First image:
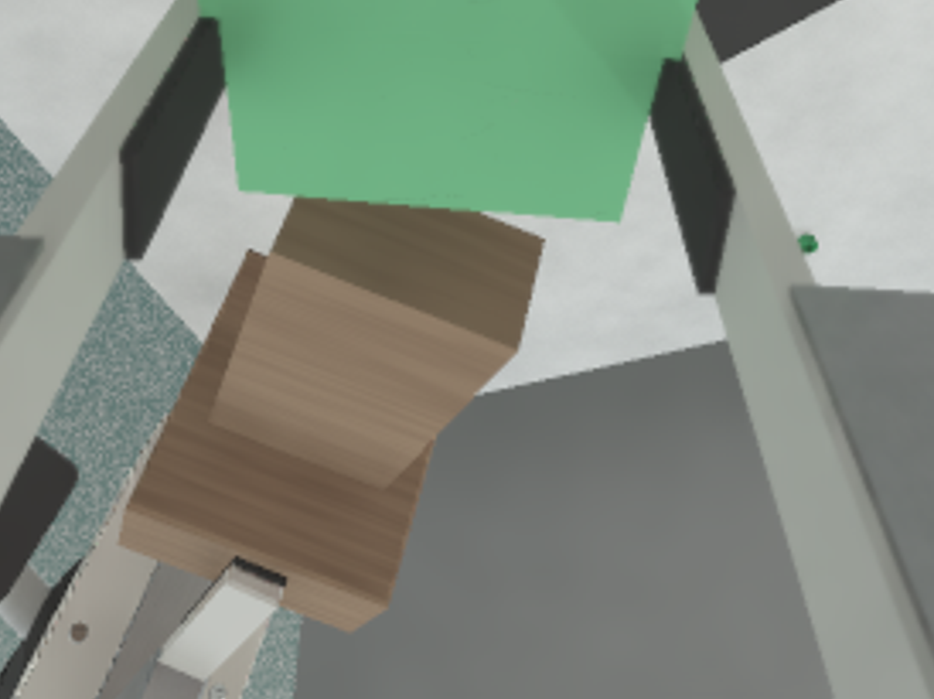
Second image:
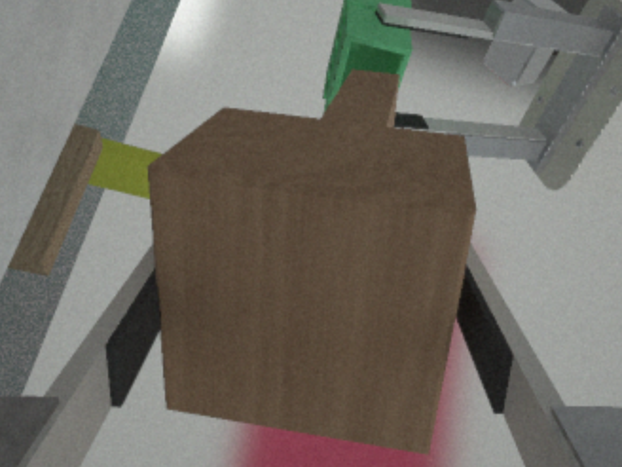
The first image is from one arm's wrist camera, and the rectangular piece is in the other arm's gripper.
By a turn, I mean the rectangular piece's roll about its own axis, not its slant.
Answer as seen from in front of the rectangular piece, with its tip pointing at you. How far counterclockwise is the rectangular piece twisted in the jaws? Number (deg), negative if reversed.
1

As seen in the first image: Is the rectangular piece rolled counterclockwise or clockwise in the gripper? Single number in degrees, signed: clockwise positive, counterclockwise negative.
-1
